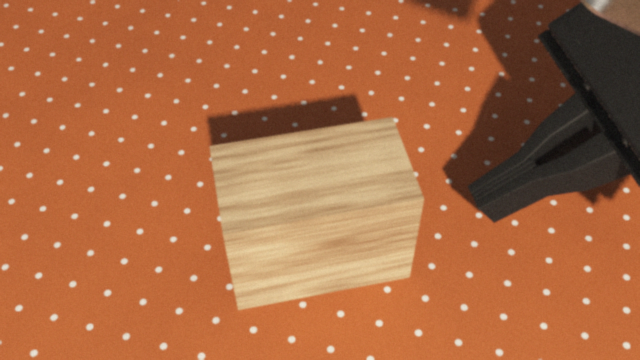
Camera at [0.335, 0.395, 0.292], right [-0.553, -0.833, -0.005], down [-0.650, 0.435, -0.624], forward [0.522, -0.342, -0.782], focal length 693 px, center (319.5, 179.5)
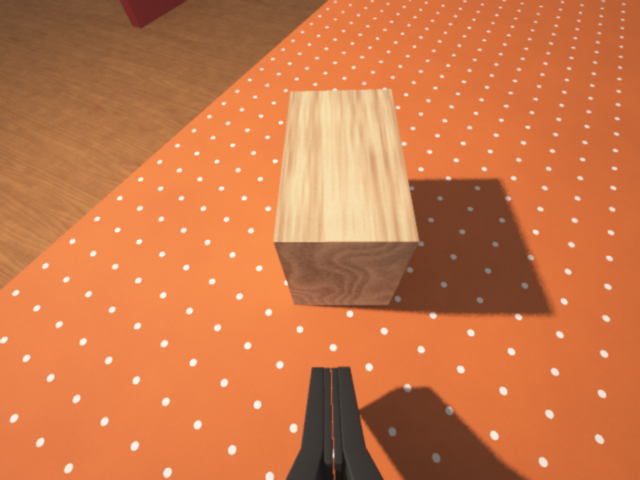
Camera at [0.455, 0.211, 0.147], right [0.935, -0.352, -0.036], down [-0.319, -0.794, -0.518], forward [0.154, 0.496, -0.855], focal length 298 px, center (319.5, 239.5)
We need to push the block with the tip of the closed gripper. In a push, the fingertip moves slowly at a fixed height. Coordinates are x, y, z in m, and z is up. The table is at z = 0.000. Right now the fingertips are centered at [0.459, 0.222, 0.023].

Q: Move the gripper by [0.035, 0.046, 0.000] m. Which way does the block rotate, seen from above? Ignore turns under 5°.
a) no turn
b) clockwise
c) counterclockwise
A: c

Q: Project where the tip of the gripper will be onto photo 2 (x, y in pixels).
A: [364, 255]

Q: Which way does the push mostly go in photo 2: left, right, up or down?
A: up

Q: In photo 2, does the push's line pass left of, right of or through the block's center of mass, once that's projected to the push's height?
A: Right of it

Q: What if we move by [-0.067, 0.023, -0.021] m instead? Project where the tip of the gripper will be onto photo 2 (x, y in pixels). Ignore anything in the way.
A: [171, 397]
